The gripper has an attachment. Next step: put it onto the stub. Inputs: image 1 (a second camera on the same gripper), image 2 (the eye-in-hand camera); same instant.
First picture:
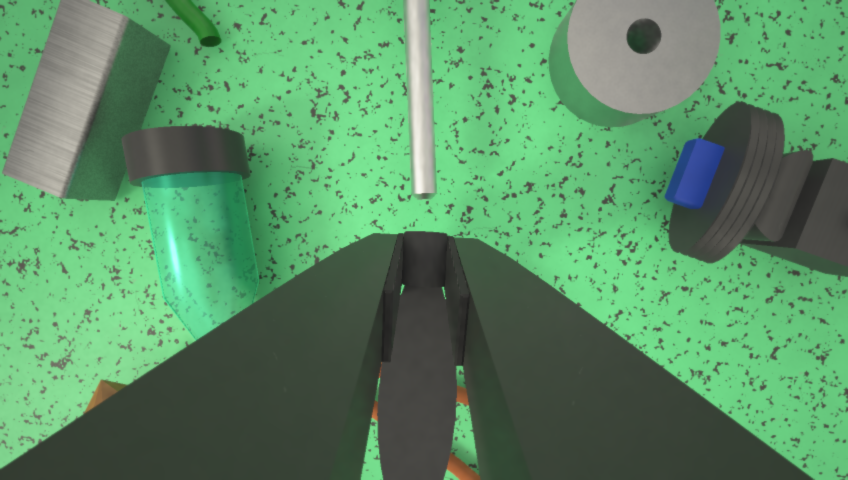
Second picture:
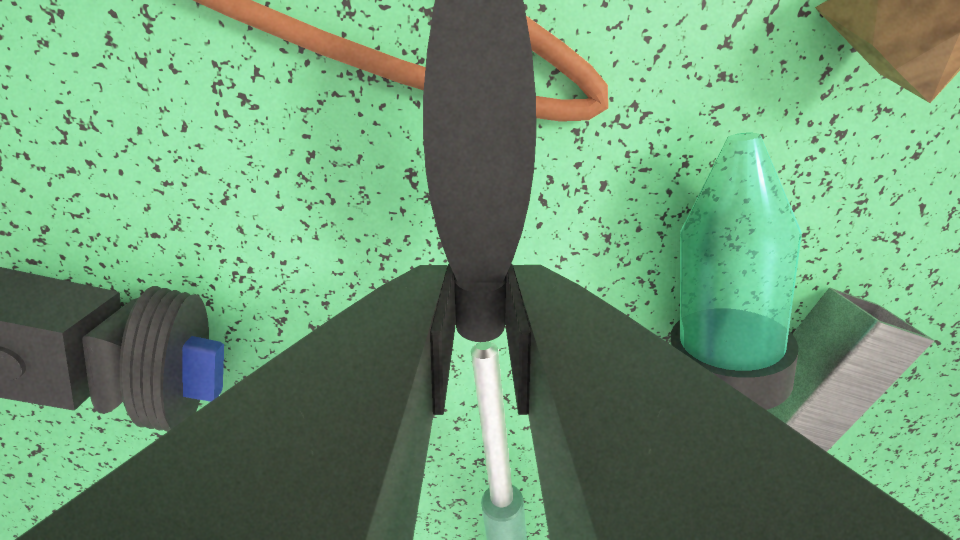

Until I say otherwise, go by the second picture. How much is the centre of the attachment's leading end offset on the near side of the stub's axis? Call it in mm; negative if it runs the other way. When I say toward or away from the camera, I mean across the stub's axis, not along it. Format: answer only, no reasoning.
5.0
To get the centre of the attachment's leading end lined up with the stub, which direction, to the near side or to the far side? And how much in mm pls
far side, 5.0 mm
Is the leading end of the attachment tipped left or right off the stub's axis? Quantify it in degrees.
left, 5.1°
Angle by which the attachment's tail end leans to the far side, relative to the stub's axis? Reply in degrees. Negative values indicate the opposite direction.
-5.9
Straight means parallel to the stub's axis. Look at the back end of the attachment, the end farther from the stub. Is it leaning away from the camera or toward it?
Toward it
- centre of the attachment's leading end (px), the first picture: x=426, y=232
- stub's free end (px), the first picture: x=424, y=199
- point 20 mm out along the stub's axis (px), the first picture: x=427, y=267
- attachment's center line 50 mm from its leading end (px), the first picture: x=416, y=412
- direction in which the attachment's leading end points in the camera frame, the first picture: [0.05, -1.00, 0.03]
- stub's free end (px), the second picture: x=483, y=345
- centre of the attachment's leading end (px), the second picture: x=480, y=326
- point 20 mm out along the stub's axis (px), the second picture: x=476, y=280
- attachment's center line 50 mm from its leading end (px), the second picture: x=479, y=123
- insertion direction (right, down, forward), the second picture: [0.10, 0.89, 0.45]
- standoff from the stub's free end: 9.4 mm
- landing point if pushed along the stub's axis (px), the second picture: x=484, y=356
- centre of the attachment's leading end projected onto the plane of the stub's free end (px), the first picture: x=424, y=198
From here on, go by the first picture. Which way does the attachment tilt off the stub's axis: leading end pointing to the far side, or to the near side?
far side
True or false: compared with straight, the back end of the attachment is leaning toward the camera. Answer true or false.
true
